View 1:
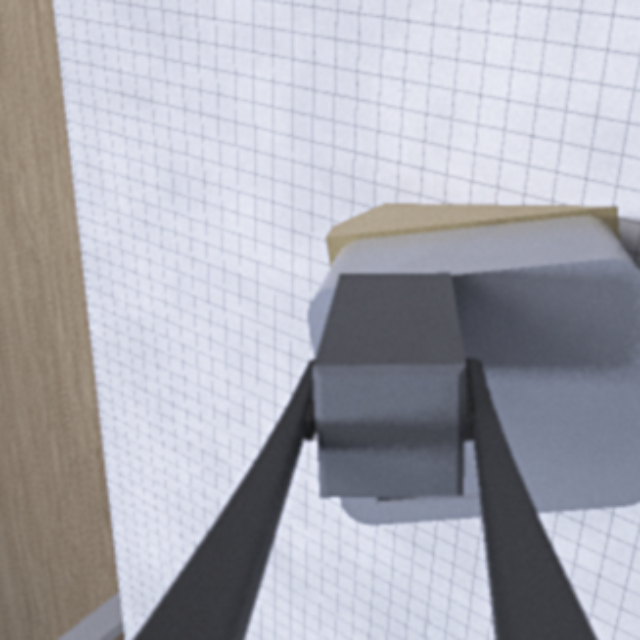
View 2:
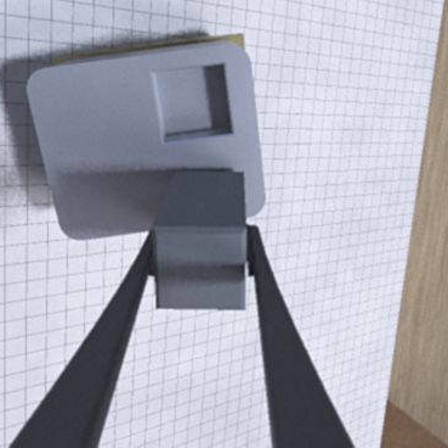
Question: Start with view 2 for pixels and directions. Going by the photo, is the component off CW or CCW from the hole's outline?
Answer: It's off 7° CW.

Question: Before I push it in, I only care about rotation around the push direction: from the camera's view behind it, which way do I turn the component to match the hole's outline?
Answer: Counterclockwise

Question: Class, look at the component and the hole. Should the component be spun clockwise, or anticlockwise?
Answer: anticlockwise

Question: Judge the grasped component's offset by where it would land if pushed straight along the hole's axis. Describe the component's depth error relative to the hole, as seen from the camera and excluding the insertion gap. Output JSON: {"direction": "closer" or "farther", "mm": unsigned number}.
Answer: {"direction": "farther", "mm": 33.1}

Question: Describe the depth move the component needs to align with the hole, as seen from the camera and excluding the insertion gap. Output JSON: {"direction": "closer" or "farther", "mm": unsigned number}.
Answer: {"direction": "closer", "mm": 33.1}

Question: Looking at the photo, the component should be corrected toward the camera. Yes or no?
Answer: Yes

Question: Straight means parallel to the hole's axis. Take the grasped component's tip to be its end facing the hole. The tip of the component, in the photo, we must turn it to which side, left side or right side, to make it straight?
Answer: left

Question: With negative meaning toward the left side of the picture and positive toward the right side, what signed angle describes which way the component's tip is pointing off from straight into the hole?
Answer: +4°

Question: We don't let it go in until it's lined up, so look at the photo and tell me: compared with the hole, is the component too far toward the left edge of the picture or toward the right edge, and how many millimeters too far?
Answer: Toward the right edge, 5.3 mm

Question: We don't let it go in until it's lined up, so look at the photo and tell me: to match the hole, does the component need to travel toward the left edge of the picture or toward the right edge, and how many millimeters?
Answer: Toward the left edge, 5.3 mm
